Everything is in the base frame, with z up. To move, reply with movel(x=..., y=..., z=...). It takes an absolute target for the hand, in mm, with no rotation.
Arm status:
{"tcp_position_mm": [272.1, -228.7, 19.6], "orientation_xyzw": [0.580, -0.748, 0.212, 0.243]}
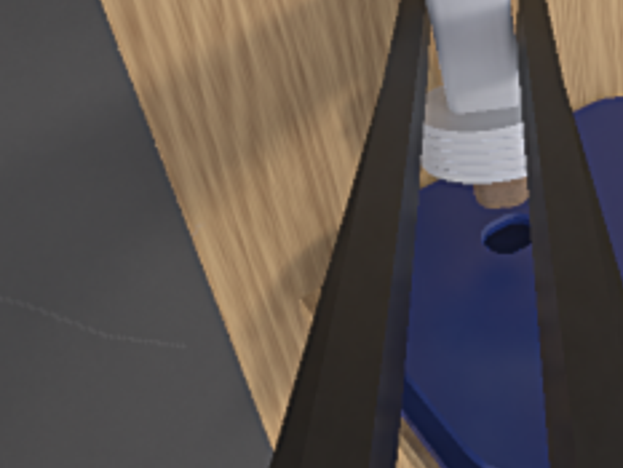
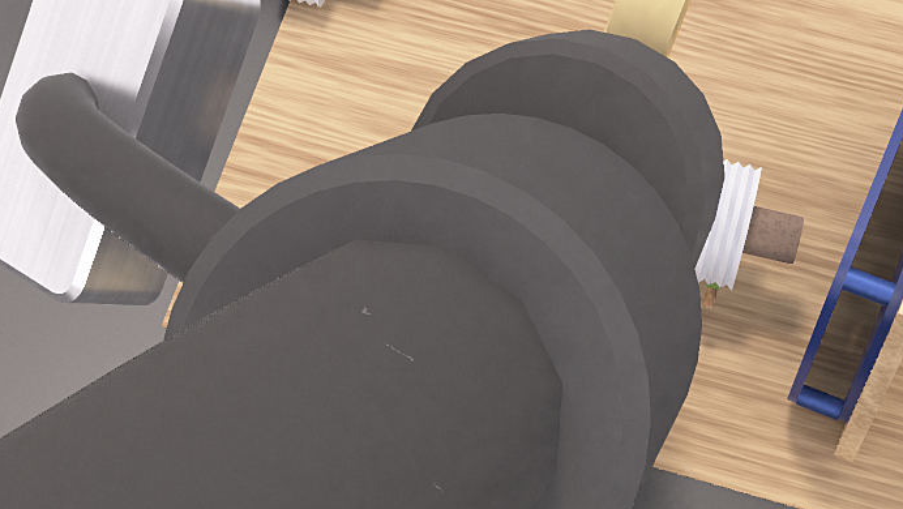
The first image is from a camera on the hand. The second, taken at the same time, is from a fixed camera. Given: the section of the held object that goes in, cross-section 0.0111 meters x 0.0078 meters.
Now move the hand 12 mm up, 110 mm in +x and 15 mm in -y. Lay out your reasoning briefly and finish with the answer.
Now at [272.1, -228.7, 19.6]
Move by [110.0, -15.0, 12.0]
x: 272.1 + 110.0 = 382.1
y: -228.7 - 15.0 = -243.7
z: 19.6 + 12.0 = 31.6
Final answer: movel(x=382.1, y=-243.7, z=31.6)
